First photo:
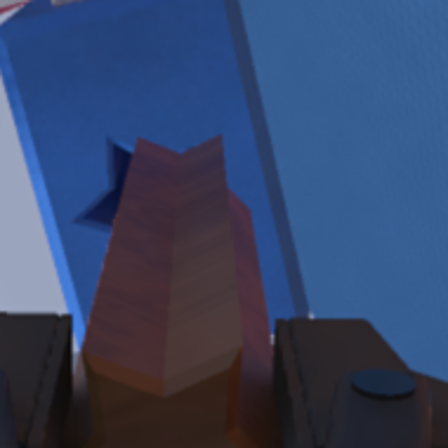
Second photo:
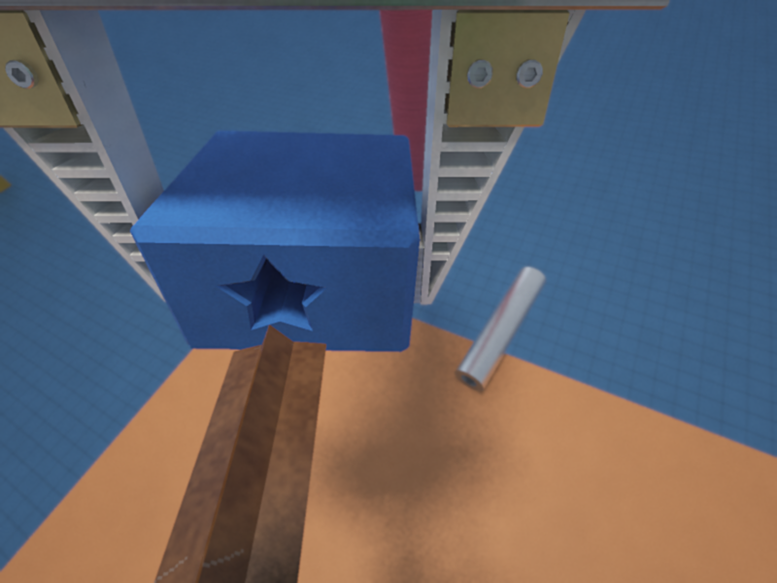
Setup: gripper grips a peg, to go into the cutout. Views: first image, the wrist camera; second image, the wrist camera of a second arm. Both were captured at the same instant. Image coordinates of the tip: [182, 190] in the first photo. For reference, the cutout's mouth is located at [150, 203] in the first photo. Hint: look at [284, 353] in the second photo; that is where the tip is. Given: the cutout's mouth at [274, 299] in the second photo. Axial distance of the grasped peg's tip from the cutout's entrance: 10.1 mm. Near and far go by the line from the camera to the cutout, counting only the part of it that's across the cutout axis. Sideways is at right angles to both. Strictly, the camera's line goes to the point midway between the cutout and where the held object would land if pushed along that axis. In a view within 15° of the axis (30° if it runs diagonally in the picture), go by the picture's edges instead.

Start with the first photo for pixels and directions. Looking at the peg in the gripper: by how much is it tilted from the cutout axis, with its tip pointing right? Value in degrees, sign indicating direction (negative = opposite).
0
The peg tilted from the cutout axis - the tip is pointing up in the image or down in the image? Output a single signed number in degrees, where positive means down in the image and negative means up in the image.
1
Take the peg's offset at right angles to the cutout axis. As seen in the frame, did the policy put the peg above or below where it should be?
Above
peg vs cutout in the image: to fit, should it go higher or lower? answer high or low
low
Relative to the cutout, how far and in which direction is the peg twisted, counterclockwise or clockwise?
It's twisted 7° counterclockwise.
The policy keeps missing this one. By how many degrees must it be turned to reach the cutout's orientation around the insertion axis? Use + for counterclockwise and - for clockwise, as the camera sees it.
-7°
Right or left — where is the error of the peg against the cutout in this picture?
Right
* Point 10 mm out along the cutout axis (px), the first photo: [148, 221]
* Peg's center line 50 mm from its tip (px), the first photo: [175, 297]
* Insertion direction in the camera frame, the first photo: [-0.02, -0.28, 0.96]
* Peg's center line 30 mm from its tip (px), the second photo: [249, 512]
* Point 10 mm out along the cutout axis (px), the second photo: [263, 334]
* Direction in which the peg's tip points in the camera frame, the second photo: [-0.03, -0.67, 0.74]
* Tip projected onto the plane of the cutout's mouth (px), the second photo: [293, 318]
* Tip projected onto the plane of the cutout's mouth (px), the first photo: [182, 173]
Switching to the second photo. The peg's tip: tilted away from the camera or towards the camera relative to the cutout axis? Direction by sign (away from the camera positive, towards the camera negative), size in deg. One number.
1
